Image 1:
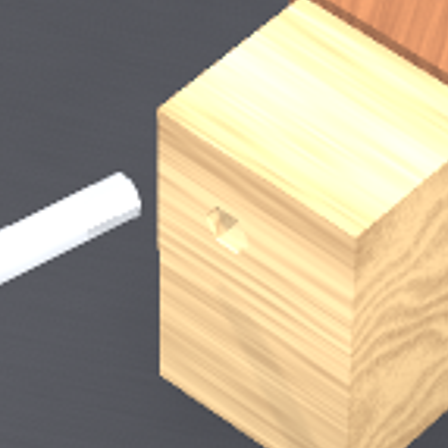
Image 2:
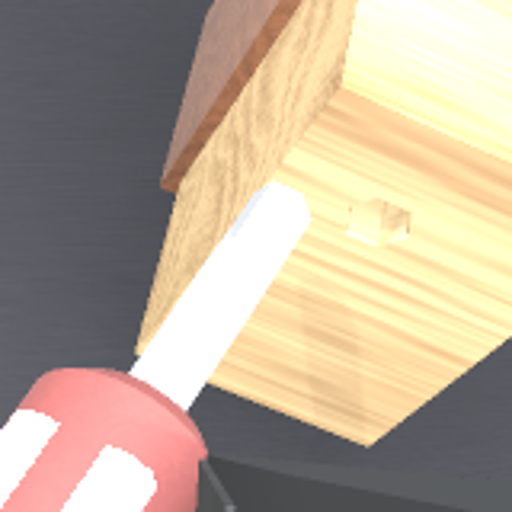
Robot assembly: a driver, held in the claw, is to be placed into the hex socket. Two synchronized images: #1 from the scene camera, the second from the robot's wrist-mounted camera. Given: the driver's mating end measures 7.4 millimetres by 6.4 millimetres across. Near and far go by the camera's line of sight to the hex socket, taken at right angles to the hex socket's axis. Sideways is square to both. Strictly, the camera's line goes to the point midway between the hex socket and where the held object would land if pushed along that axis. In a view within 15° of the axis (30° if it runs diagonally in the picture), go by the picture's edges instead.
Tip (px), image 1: (131, 192)
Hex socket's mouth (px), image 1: (227, 230)
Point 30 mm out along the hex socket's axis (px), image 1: (94, 338)
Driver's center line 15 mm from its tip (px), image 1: (47, 233)
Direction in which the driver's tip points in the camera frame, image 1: [0.84, -0.42, 0.35]
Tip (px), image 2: (284, 203)
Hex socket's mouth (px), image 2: (377, 222)
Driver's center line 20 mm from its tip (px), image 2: (203, 325)
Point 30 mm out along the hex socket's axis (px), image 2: (340, 428)
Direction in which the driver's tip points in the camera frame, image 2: [0.52, -0.76, 0.39]
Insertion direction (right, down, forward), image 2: [0.25, -0.87, 0.43]
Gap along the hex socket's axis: 7 mm
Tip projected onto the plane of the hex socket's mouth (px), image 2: (294, 157)
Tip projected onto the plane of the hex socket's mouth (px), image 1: (162, 168)

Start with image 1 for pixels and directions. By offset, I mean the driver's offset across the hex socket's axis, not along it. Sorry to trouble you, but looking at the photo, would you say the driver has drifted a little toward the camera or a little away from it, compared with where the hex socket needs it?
away

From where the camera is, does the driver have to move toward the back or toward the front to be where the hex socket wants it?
front

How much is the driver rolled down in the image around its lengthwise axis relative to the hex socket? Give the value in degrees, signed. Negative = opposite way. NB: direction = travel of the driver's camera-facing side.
-16.5

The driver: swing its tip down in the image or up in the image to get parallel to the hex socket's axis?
Up

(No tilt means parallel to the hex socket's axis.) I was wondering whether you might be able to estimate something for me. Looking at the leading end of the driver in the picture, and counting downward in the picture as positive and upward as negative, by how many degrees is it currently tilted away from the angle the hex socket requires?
+11.8°

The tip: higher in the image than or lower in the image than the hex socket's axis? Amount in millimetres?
14 mm higher

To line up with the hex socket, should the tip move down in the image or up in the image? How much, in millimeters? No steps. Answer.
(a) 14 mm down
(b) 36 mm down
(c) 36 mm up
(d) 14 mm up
a

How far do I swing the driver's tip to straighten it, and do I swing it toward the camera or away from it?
12.4°, away from the camera

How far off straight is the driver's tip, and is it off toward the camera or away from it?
12.4°, toward the camera
